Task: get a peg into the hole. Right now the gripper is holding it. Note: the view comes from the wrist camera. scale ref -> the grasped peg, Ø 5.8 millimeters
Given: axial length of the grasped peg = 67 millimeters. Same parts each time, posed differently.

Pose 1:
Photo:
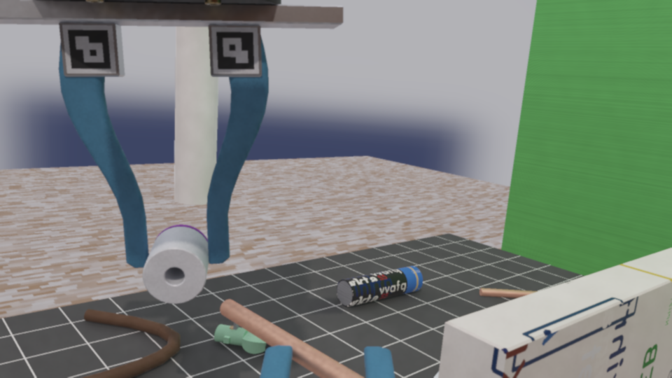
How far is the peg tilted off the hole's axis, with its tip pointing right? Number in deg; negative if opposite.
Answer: -32

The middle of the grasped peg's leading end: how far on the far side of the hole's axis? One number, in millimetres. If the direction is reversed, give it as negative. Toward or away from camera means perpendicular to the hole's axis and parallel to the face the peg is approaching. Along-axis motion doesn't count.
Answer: 5.9

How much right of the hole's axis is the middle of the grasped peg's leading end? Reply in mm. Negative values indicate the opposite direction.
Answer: 18.8

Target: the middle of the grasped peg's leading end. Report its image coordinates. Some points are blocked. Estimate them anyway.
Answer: [227, 307]

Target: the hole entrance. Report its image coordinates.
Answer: [174, 276]

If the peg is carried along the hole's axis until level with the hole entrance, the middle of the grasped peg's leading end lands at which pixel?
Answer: [227, 299]

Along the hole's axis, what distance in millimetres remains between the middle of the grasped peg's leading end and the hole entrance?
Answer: 5.9 mm

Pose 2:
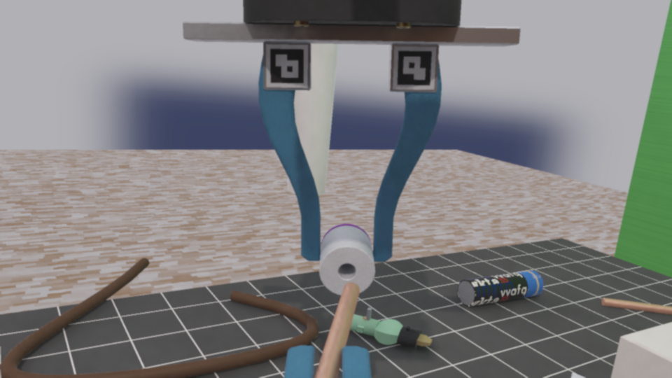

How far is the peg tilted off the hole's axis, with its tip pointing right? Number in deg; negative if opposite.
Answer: 9

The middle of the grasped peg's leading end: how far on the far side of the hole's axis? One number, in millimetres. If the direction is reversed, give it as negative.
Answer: 1.3

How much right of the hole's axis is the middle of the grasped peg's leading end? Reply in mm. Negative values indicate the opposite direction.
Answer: 1.4

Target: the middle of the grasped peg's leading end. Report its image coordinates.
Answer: [351, 289]

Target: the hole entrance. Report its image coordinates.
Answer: [347, 271]

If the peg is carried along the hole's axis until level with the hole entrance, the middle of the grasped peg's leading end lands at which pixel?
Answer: [351, 274]

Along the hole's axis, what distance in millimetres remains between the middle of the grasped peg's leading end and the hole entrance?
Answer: 11.6 mm

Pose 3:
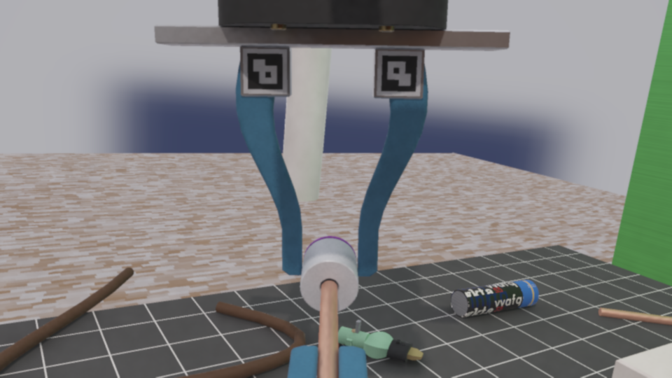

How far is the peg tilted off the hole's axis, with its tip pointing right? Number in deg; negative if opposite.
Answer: 0

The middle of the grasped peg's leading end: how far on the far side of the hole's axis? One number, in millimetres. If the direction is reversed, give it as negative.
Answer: -0.1

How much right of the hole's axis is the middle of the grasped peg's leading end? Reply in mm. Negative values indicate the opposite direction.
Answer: 0.0

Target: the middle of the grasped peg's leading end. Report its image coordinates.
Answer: [329, 287]

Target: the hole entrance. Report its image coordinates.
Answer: [329, 287]

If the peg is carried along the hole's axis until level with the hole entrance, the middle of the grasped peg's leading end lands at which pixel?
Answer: [329, 287]

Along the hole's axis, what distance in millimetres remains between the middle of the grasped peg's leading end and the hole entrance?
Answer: 0.2 mm

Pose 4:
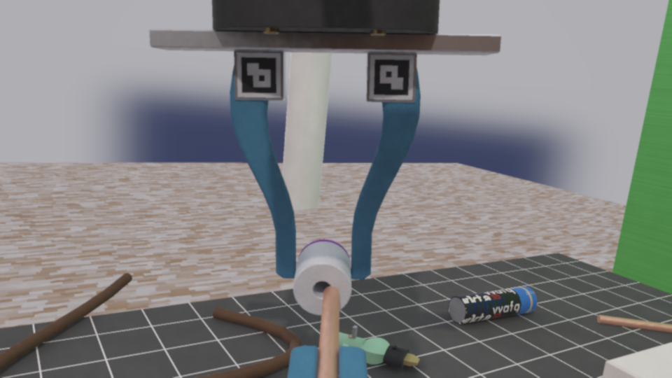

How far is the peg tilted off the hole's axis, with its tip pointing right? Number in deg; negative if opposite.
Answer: 0

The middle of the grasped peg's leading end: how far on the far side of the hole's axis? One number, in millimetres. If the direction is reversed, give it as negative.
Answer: 0.9

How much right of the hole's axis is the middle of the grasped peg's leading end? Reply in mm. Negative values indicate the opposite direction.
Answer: 3.3

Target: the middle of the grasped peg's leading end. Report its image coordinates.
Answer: [331, 293]

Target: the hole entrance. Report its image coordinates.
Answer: [322, 290]

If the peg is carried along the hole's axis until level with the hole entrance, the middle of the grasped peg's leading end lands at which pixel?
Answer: [331, 292]

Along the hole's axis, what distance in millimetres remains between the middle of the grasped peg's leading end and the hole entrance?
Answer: 0.4 mm

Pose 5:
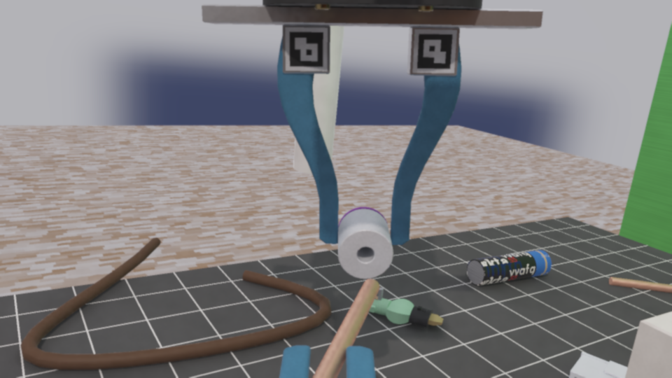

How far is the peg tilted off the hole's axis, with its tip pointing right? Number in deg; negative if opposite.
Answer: 17

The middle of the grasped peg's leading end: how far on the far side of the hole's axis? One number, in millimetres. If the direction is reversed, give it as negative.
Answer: 3.6

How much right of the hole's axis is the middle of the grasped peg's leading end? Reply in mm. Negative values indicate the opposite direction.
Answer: 1.0

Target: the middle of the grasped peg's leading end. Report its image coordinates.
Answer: [371, 285]

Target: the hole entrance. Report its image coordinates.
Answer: [365, 255]

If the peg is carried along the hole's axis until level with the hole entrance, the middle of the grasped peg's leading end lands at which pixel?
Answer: [369, 263]

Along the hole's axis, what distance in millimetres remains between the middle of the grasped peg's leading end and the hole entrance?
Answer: 16.8 mm

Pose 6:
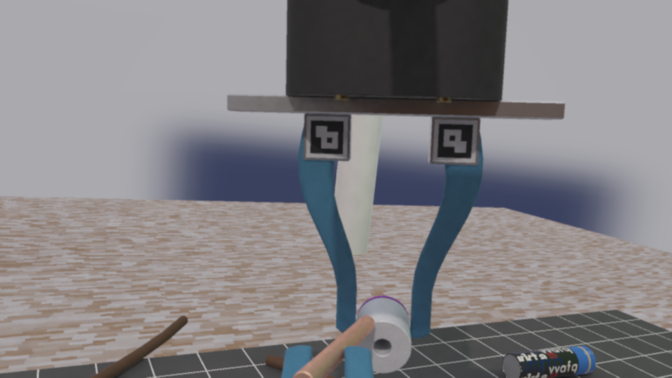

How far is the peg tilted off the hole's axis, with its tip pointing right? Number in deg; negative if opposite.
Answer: 12

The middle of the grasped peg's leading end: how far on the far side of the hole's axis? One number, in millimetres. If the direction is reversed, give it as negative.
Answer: -9.6

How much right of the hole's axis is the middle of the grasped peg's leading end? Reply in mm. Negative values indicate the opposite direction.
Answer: -5.8

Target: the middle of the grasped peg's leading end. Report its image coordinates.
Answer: [367, 323]

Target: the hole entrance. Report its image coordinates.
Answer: [382, 347]

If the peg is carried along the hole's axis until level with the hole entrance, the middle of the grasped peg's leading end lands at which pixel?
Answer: [367, 322]

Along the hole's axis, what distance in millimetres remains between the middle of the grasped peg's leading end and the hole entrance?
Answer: 0.9 mm

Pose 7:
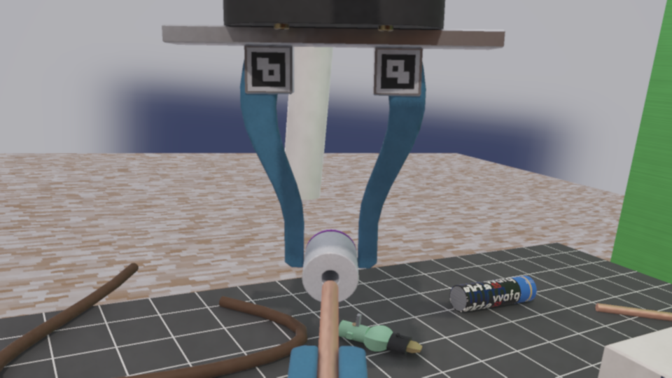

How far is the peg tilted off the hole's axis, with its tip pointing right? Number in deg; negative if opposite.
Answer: 0

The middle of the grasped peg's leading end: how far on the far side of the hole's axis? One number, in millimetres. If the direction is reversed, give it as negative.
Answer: 0.0

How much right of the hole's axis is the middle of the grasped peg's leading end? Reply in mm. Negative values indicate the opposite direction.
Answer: 0.0

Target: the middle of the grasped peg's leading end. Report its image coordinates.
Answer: [330, 287]

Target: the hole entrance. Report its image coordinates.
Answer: [330, 278]

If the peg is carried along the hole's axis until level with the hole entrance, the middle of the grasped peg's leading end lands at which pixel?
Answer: [330, 278]

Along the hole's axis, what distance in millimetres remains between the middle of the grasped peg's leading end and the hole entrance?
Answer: 7.0 mm

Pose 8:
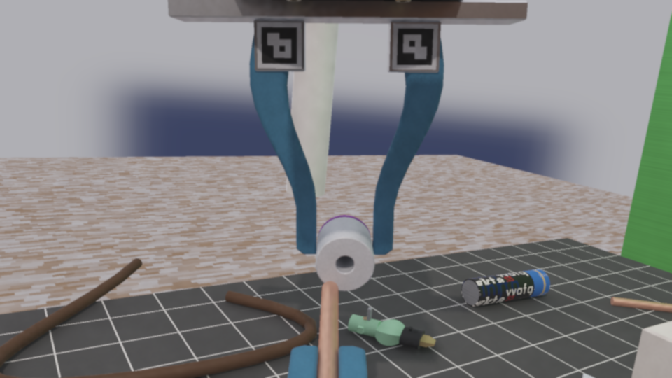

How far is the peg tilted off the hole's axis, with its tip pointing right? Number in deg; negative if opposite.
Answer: 0

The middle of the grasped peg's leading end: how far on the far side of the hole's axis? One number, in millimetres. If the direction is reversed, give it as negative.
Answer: 9.0

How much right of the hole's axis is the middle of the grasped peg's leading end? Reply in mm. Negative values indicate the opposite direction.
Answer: -5.3

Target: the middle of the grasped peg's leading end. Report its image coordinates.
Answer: [330, 288]

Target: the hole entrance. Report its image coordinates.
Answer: [345, 264]

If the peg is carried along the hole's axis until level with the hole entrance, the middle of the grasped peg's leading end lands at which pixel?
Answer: [330, 287]

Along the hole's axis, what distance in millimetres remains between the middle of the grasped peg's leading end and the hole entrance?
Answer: 0.1 mm
